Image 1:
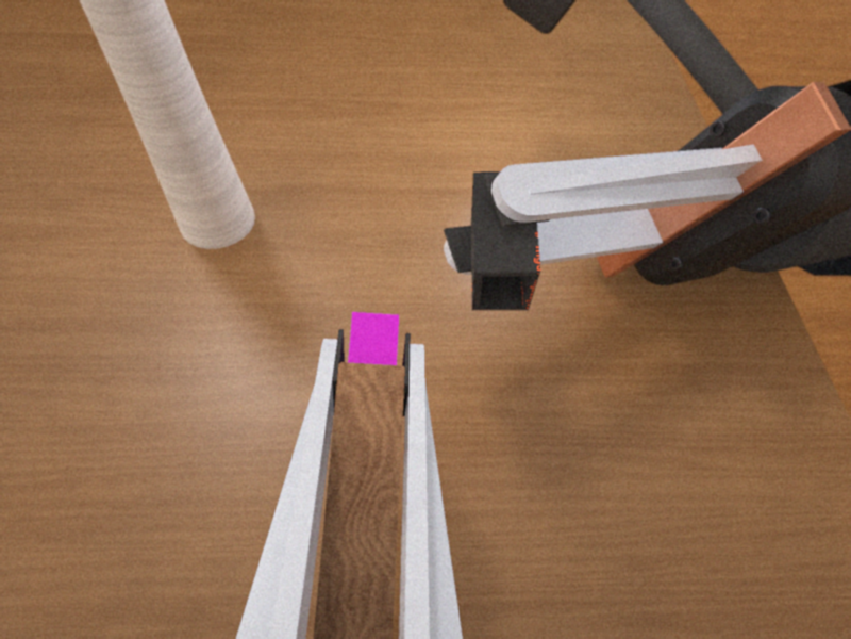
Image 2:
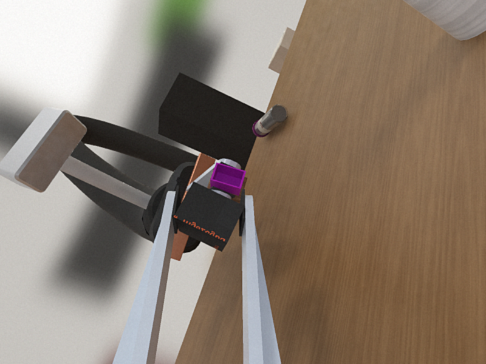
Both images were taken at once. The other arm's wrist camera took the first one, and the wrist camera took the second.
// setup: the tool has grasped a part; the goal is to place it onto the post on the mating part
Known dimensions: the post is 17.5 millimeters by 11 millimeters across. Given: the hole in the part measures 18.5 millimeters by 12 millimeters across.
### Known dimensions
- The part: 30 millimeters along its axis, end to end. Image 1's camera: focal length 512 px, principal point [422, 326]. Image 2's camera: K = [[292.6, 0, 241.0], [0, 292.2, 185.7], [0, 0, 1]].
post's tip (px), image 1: [375, 326]
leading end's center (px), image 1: [503, 293]
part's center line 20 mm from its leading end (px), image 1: [501, 228]
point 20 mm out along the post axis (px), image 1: [380, 255]
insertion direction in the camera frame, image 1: [-0.03, 0.94, -0.35]
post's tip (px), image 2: [228, 175]
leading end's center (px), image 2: [208, 226]
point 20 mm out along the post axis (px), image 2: [230, 160]
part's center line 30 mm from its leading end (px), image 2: [209, 211]
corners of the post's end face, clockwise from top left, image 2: [216, 162], [246, 171], [240, 188], [210, 179]
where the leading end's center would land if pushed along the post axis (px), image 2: [208, 230]
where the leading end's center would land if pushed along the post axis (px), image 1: [504, 333]
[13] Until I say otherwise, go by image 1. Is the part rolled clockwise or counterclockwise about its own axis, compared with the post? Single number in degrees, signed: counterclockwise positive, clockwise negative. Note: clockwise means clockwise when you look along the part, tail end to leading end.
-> -9
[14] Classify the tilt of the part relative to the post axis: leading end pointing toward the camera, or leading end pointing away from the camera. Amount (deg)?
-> toward, 2°
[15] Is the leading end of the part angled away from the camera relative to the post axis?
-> no
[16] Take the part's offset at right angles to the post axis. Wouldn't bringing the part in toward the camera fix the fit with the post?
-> Yes
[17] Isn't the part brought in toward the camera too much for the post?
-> No
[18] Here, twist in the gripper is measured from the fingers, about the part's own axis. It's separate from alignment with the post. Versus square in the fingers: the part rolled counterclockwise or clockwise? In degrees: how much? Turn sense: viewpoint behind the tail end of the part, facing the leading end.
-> clockwise, 23°
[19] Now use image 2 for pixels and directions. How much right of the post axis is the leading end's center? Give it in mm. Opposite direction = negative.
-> -8.6
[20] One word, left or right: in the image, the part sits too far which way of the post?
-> left
